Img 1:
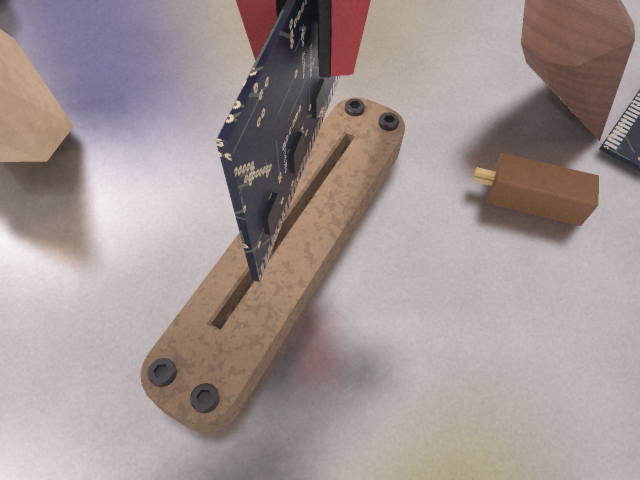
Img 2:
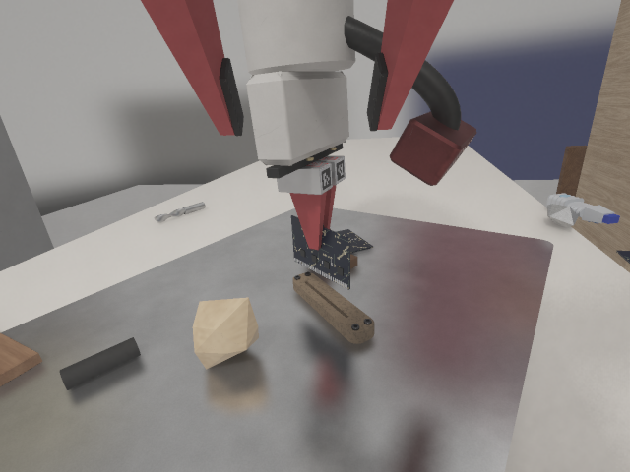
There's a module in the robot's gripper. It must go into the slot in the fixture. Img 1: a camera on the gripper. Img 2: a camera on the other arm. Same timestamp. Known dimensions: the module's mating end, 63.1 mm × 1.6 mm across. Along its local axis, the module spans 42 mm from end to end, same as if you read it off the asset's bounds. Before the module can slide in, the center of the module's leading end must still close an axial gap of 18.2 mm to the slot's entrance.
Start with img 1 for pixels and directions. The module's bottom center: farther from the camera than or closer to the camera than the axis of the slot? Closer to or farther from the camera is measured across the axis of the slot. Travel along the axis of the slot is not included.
farther

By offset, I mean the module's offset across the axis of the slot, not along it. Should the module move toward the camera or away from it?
toward

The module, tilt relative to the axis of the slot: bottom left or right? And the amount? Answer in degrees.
right, 1 degree

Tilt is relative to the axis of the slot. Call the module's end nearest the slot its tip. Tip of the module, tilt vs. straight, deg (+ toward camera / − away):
-3°

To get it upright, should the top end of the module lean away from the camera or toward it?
away

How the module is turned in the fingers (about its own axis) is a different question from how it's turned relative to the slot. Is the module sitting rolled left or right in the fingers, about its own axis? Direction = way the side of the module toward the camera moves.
left

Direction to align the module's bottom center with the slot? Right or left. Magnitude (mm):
left, 3.5 mm

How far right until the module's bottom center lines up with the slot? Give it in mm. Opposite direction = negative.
-3.5

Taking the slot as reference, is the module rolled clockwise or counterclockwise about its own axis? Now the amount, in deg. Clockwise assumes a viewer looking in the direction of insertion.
counterclockwise, 12 degrees
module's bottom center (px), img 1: [306, 154]
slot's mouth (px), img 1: [291, 218]
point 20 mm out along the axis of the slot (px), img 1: [289, 165]
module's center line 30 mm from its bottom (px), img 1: [303, 44]
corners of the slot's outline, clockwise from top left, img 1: [346, 131], [354, 135], [220, 327], [210, 322]
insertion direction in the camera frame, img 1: [-0.03, 0.51, 0.86]
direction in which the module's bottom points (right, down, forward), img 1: [-0.01, 0.47, 0.88]
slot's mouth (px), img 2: [324, 297]
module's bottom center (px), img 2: [320, 274]
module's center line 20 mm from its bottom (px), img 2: [319, 251]
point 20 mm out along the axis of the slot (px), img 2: [322, 275]
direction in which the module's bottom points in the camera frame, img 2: [0.04, 0.91, 0.42]
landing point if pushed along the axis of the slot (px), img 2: [321, 293]
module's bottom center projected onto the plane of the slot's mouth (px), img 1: [305, 202]
